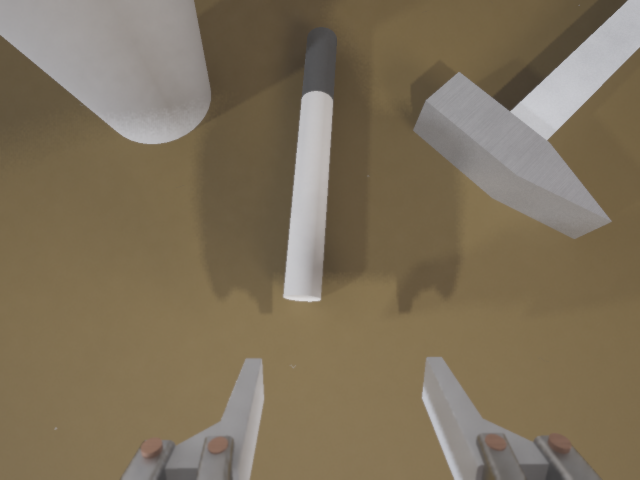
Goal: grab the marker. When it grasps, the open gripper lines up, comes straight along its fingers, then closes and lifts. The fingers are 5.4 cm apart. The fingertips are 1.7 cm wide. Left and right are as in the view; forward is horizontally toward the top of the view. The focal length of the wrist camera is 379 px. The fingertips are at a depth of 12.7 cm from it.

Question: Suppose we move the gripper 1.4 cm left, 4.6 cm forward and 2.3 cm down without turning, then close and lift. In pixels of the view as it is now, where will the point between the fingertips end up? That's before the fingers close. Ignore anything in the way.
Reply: (305, 262)

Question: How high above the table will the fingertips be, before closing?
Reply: 1.2 cm

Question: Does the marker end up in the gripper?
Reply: Yes.
